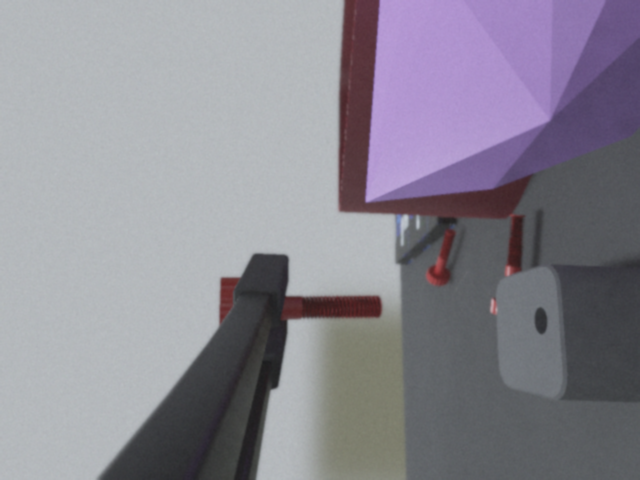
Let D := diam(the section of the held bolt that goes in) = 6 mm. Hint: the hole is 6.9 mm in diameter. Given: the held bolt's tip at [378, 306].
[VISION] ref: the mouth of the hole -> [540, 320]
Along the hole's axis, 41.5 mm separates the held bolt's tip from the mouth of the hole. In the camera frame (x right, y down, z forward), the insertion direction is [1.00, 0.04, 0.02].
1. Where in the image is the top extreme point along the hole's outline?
[540, 307]
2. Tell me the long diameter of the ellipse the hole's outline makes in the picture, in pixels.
27
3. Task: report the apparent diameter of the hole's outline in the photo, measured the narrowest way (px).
13
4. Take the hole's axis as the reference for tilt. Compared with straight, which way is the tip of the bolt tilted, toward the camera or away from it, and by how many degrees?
Away from the camera, 11°
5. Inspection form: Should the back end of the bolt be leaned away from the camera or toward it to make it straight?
The back end should be leaned 11° away from the camera.
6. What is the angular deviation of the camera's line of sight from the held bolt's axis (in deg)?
71
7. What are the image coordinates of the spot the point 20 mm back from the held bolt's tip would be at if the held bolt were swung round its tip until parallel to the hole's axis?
[299, 303]
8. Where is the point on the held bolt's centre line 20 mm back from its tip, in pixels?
[299, 307]
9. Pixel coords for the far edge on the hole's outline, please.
[534, 320]
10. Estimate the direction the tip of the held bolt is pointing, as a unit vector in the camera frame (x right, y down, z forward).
[0.97, 0.02, 0.22]
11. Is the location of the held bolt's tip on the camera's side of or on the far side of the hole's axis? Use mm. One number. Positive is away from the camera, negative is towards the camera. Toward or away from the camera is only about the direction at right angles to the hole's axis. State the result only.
-1.2
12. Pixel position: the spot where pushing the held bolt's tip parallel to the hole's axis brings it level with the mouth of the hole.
[542, 312]
